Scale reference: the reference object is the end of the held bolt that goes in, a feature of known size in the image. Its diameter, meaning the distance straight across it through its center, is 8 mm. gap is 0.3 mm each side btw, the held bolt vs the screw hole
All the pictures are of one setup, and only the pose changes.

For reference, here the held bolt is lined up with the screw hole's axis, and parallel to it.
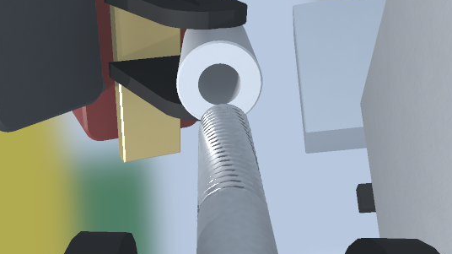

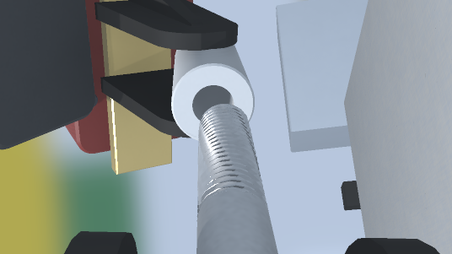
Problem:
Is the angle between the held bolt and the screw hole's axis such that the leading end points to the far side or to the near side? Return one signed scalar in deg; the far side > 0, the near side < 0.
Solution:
0.4

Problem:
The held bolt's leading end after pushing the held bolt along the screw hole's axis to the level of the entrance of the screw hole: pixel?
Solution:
(215, 83)

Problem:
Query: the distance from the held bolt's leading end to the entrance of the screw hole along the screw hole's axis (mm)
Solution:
22.7 mm

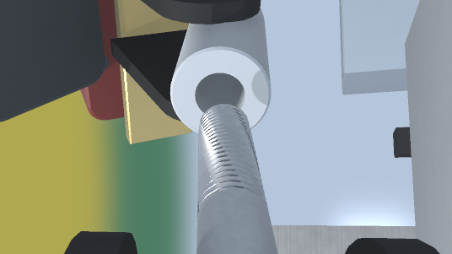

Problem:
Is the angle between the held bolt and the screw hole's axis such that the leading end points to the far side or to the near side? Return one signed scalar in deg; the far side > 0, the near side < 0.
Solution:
8.1

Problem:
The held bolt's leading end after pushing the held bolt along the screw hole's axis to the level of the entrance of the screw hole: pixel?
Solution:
(225, 103)

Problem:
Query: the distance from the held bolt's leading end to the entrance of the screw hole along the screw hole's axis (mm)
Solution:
7.9 mm
